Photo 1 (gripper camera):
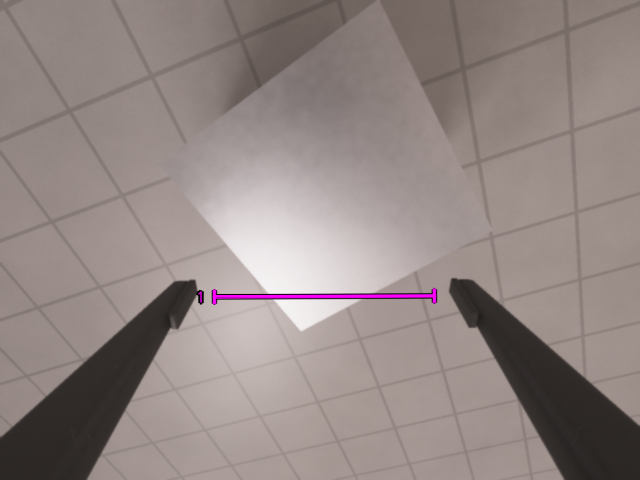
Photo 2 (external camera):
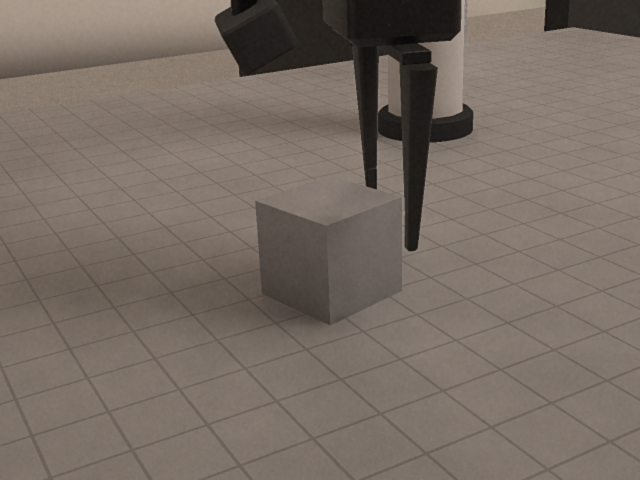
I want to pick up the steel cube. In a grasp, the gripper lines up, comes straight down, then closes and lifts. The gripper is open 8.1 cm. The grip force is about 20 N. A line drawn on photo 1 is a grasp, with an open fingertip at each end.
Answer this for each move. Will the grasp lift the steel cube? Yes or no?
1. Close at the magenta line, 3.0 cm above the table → No
